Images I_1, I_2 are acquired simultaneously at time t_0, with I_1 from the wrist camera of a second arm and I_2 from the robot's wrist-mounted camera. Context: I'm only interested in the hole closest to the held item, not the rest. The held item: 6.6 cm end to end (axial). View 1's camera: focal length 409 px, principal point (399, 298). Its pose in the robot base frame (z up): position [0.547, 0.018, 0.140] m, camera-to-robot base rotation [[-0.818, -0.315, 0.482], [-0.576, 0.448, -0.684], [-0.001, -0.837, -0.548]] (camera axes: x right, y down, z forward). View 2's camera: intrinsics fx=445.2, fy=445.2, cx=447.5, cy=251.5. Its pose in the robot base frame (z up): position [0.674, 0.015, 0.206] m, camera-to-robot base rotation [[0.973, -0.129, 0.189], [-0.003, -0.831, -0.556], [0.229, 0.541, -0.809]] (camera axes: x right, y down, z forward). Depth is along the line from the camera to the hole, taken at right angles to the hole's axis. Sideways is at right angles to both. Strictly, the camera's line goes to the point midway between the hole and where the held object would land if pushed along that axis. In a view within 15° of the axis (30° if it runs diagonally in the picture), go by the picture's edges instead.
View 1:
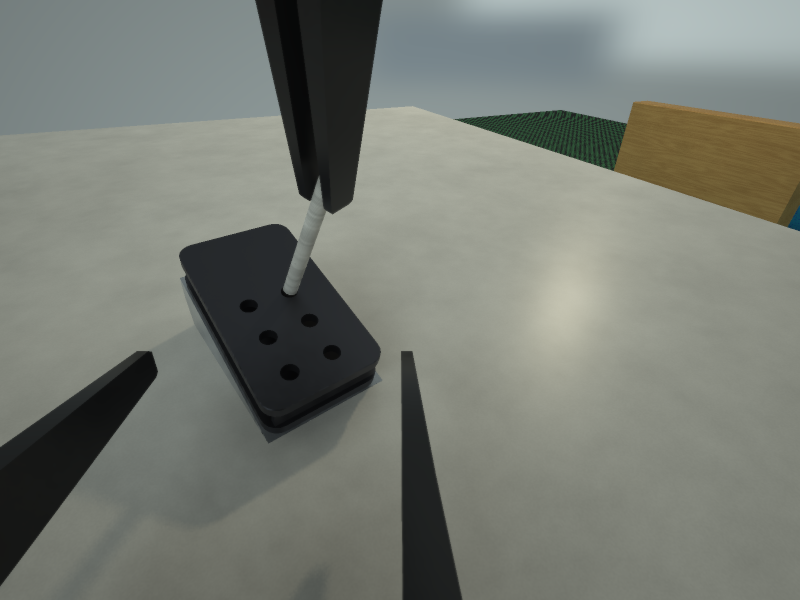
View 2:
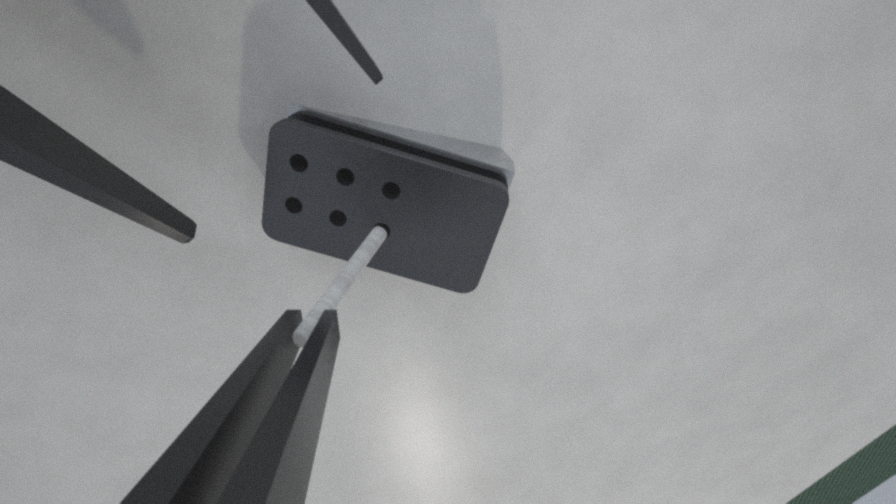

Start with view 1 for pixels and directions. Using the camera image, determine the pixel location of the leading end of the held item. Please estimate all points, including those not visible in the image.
(290, 289)
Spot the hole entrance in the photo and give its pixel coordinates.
(289, 291)
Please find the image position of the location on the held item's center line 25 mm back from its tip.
(302, 254)
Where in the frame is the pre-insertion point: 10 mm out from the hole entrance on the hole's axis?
(289, 276)
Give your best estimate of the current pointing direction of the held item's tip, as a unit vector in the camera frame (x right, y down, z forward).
[-0.40, 0.60, 0.70]
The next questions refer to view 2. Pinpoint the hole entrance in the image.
(381, 231)
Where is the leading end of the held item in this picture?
(380, 232)
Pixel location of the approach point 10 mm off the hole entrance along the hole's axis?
(376, 241)
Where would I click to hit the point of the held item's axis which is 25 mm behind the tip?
(355, 265)
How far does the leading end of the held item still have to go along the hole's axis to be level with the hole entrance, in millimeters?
1 mm
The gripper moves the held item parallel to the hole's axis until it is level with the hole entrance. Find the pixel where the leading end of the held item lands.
(380, 231)
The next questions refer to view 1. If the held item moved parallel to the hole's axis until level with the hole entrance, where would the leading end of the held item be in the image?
(290, 291)
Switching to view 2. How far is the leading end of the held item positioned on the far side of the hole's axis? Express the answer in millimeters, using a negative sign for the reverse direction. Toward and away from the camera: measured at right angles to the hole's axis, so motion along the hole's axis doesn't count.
0
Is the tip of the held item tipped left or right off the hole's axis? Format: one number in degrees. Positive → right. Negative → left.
6
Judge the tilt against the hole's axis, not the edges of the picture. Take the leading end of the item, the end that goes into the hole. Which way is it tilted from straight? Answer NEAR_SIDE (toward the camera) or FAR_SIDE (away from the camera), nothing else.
NEAR_SIDE
